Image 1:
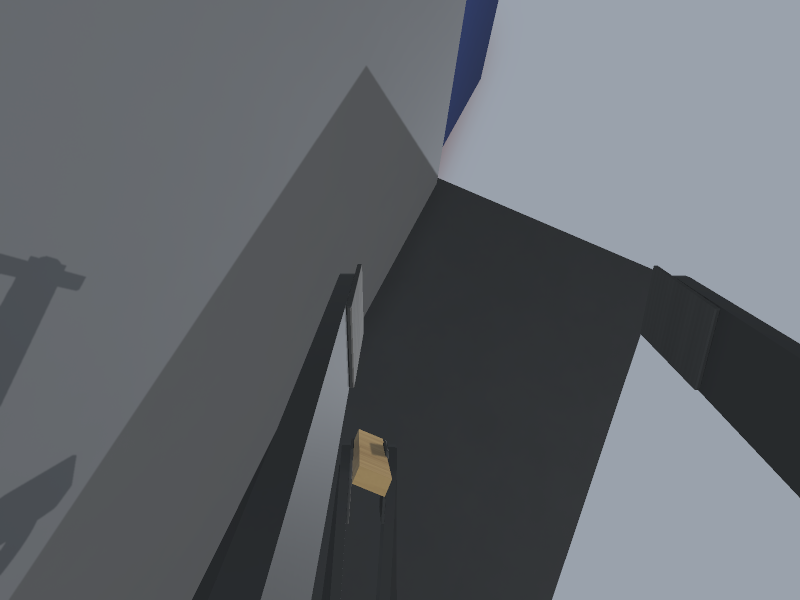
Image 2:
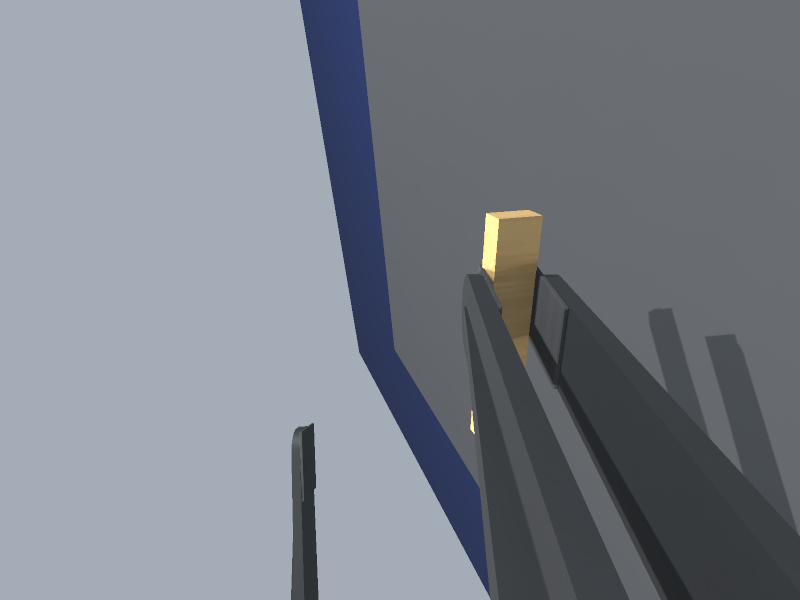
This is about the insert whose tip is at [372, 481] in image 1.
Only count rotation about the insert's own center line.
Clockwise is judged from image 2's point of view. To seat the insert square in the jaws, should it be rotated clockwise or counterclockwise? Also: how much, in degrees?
Clockwise, 20 degrees
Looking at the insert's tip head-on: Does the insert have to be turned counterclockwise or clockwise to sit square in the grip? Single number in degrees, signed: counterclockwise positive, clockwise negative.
20
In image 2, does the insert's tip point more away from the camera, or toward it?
Away
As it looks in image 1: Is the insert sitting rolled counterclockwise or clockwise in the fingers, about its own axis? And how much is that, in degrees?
Clockwise, 20 degrees
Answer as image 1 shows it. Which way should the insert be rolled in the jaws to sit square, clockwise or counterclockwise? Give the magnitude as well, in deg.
Counterclockwise, 20 degrees
